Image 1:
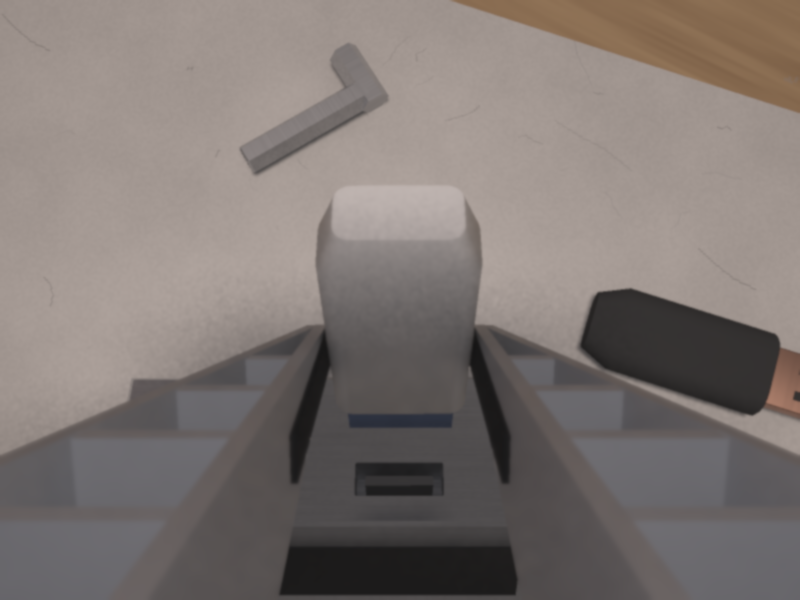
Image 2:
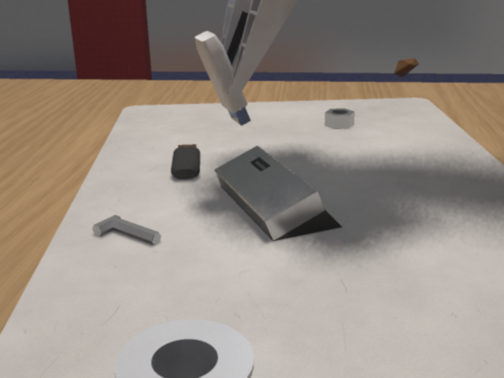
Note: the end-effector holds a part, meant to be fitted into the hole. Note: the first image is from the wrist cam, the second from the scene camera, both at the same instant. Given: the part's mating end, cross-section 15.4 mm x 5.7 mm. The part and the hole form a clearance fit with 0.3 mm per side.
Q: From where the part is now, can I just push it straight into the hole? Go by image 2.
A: Yes. It's lined up and straight, so push it straight in.
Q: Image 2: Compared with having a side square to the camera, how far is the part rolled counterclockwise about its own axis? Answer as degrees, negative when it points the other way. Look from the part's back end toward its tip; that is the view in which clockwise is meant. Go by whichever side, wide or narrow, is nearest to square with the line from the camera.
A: 13.1
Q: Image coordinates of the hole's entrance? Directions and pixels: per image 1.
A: (399, 479)
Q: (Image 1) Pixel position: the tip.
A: (400, 411)
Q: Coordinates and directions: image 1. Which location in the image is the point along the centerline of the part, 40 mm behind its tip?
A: (399, 256)
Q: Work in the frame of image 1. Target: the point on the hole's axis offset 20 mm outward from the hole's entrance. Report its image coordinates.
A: (398, 432)
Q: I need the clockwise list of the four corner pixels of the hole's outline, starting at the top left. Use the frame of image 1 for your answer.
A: (355, 462), (443, 462), (444, 496), (354, 496)
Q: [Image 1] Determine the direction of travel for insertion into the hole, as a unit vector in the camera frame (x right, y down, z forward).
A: [0.00, 0.55, 0.84]
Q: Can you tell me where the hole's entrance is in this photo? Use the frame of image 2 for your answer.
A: (260, 164)
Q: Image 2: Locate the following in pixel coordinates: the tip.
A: (241, 119)
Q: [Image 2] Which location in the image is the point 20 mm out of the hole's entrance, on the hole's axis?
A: (246, 133)
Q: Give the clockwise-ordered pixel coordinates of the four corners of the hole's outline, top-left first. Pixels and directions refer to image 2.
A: (249, 162), (259, 156), (270, 165), (260, 171)
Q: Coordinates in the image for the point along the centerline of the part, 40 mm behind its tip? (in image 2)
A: (211, 50)
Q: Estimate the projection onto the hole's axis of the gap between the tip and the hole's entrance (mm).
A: 28 mm
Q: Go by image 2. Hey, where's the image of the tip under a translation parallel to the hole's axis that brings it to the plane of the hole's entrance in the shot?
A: (260, 163)
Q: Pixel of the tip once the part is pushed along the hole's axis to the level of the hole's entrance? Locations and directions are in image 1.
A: (400, 479)
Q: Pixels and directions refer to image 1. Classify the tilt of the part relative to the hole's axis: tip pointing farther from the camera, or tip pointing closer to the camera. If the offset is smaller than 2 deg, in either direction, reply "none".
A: none
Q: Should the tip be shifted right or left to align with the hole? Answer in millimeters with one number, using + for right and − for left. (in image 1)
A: 0
